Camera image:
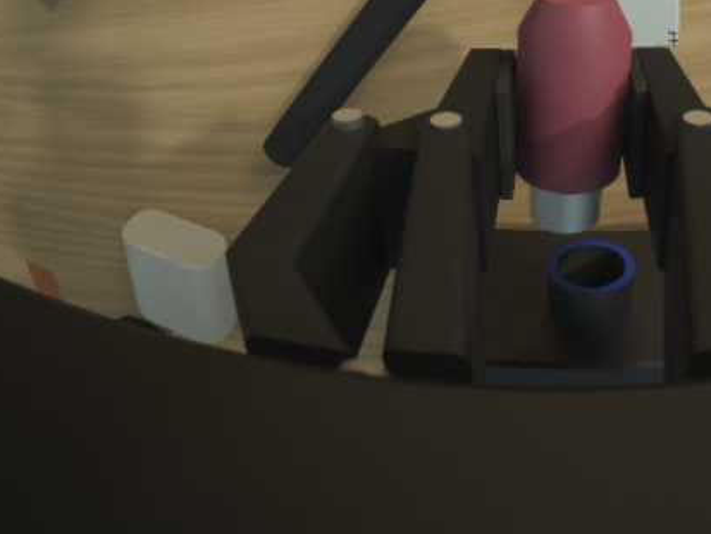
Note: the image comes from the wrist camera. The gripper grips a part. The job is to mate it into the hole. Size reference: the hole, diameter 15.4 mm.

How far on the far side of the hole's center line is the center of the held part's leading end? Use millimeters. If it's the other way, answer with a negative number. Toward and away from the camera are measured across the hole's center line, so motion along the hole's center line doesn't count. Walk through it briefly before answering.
Tip at [564, 220], hole at [591, 265]
Gap along the axis ≈ 14.2 mm
Pushed straight in, it lands at [564, 270]
Its miss has a component of 5.0 px toward the camera
Scale that way ≈ 2.82 px/mm
Offset = 5.0 / 2.82 = 1.8 mm
Answer: -1.8

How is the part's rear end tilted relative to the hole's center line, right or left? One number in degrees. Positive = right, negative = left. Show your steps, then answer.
Tip at [564, 220]
30 mm back along its center line: [571, 94]
If it were straight, that would be at [563, 94]
The difference has a component of 8.2 px right
At about 5.26 px/mm, that's 8.2 / 5.26 = 1.6 mm
Its rear end leans asin(1.6 / 30) = 3° that way, so its tip points left
Answer: 3

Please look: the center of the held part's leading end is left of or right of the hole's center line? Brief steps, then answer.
Tip at [564, 220], hole at [591, 265]
Gap along the axis ≈ 14.2 mm
Pushed straight in, it lands at [564, 270]
Its miss has a component of 26.7 px left
Scale that way ≈ 4.54 px/mm
Offset = 26.7 / 4.54 = 5.9 mm
Answer: Left

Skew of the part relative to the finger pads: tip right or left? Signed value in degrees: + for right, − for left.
-3
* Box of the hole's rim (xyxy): [556, 245, 625, 287]
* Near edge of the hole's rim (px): [591, 287]
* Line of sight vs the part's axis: 54 deg
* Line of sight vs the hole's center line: 50 deg
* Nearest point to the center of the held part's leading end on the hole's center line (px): [592, 215]
